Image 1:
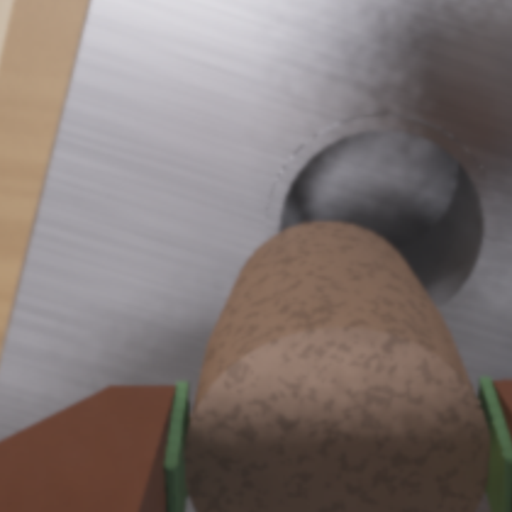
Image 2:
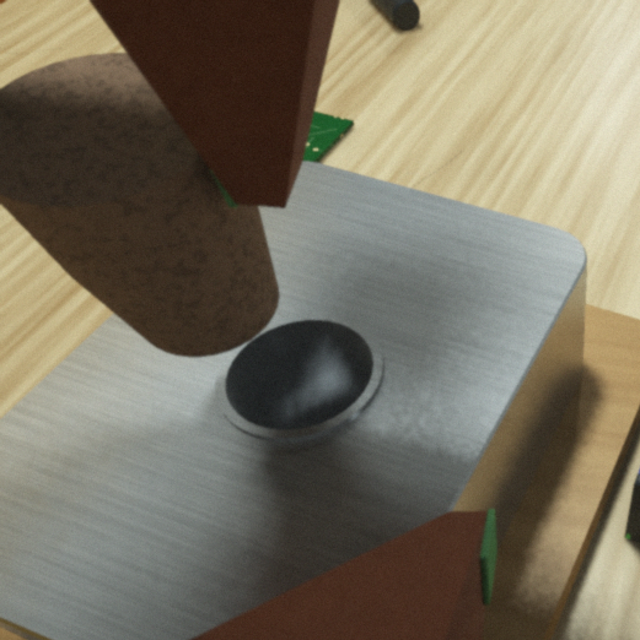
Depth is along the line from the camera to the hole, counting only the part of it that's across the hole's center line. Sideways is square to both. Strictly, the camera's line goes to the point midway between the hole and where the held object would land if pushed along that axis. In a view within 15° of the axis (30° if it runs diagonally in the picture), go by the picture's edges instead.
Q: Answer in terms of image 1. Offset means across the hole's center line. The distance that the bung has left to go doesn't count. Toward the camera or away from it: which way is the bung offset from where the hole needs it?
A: Away
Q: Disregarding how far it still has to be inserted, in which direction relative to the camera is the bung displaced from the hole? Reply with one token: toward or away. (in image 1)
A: away
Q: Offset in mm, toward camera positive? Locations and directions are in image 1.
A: -2.5 mm
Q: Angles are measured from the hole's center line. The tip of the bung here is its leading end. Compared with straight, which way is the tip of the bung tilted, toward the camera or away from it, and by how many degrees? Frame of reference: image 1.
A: Toward the camera, 5°
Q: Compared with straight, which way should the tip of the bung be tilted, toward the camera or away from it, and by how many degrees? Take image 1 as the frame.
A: Away from the camera, 5°
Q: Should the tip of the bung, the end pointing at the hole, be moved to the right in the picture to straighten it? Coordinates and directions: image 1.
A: Yes
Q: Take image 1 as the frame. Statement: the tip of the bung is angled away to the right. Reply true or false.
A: false
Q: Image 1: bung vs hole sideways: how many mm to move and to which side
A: 7.3 mm, right
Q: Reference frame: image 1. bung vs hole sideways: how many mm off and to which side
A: 7.3 mm, left
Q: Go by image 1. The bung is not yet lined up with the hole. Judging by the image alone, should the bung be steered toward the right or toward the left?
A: Toward the right
